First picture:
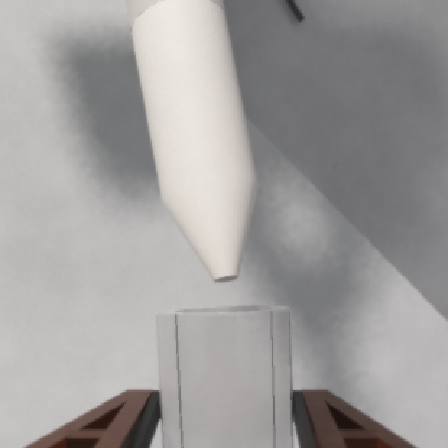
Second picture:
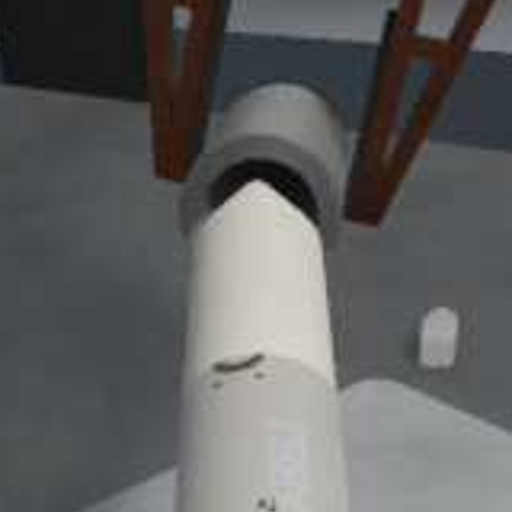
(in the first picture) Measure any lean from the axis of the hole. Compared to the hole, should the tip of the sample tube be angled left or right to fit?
Left.

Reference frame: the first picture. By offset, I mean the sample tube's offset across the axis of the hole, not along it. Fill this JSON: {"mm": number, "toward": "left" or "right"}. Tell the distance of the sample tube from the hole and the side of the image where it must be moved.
{"mm": 1, "toward": "left"}

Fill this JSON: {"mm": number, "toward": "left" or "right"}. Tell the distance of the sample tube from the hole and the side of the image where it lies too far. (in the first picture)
{"mm": 1, "toward": "right"}

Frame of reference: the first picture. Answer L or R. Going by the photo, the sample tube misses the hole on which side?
R

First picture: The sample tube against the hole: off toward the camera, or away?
toward the camera

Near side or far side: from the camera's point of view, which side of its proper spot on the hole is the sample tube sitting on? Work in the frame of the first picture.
Near side

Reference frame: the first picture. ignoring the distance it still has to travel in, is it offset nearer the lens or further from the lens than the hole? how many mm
nearer the lens, 5 mm

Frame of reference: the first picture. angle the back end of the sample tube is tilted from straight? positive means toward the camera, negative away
-14°

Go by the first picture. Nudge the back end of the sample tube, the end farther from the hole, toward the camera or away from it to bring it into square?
Toward the camera
